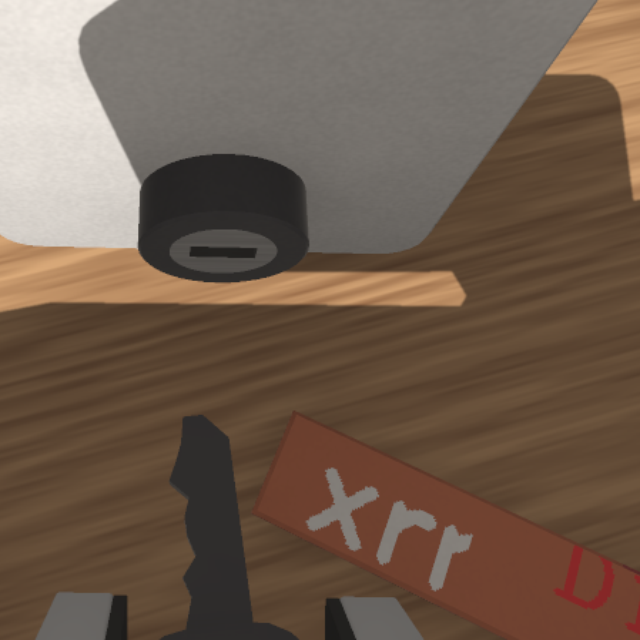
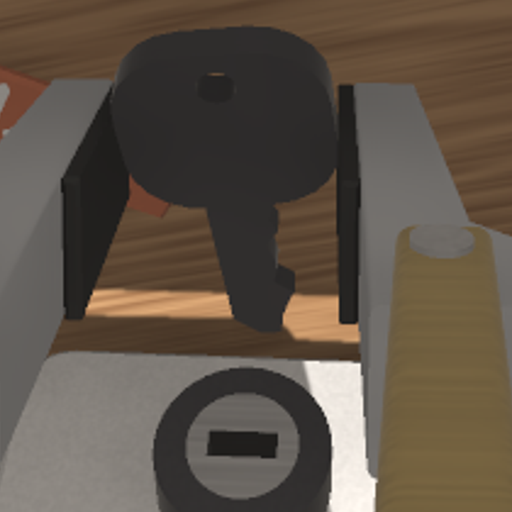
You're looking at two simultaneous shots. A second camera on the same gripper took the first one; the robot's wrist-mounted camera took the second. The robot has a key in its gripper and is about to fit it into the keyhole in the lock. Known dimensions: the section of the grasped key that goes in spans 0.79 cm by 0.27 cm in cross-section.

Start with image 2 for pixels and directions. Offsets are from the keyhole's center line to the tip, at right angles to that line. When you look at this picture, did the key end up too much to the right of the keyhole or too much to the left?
right
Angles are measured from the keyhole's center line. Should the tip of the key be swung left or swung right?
It should be swung left.
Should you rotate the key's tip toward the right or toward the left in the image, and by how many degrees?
Toward the left, 6.9°
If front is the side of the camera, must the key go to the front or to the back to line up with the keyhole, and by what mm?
To the front, 2 mm.
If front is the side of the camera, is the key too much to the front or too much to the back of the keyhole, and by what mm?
Too much to the back, 2 mm.
